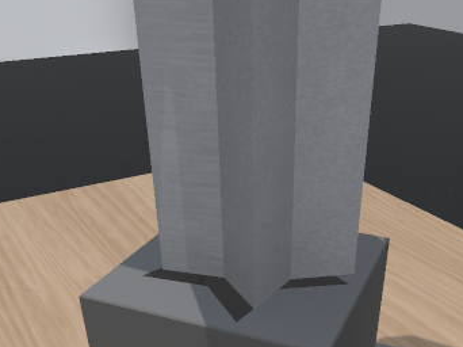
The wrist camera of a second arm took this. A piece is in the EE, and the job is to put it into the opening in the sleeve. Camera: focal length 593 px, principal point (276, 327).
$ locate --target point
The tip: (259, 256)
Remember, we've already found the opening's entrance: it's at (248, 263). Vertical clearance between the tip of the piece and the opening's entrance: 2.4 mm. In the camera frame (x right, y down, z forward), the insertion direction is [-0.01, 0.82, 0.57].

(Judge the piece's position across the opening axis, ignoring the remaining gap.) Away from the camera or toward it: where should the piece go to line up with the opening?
Away from it

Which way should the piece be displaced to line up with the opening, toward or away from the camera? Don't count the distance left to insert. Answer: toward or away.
away

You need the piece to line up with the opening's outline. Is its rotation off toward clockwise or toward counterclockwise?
It's off toward counterclockwise.

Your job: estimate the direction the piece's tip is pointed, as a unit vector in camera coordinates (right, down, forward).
[-0.01, 0.82, 0.57]
